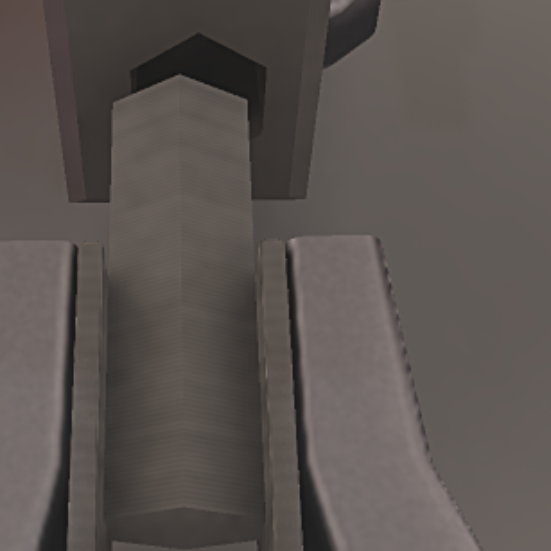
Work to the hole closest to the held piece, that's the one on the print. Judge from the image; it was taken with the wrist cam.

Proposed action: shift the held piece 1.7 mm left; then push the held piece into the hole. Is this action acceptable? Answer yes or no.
No. That move goes the wrong way. Swing the held piece's back end 16 degrees to the near side, pivoting on its tip. Move the held piece 1.7 mm right. Then push it straight in.
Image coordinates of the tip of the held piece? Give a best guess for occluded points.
(180, 126)
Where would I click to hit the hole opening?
(198, 103)
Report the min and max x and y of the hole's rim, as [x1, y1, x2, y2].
[130, 37, 266, 162]
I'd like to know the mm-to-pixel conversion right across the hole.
10.7
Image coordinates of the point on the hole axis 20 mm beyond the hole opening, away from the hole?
(201, 249)
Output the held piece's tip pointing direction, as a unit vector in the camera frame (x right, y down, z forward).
[0.01, -0.93, 0.38]
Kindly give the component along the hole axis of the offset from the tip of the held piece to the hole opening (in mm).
3.5 mm
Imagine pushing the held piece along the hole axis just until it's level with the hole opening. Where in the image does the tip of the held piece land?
(179, 103)
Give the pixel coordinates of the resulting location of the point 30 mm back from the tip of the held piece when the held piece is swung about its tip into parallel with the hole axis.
(180, 379)
